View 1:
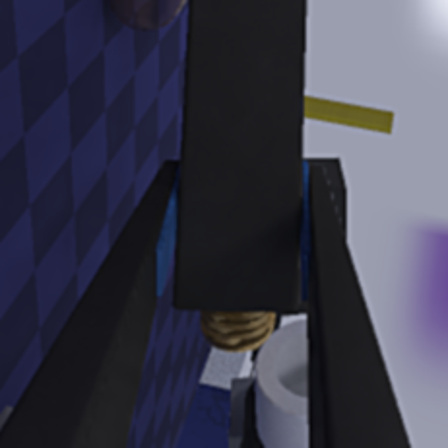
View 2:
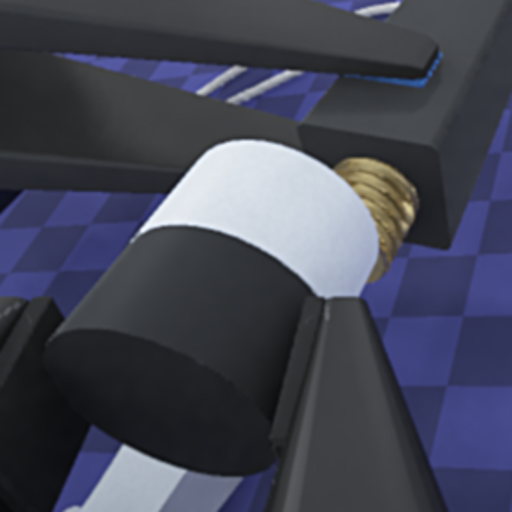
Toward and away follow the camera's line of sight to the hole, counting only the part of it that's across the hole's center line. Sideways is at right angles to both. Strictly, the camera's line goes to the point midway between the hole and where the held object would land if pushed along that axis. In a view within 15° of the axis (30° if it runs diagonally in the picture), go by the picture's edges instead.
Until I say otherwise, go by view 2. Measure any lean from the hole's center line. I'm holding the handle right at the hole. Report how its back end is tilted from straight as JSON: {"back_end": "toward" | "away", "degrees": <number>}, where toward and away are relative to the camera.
{"back_end": "toward", "degrees": 5}

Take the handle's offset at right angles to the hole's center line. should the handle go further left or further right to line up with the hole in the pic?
further left

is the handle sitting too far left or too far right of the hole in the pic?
too far right

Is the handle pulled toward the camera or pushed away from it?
pushed
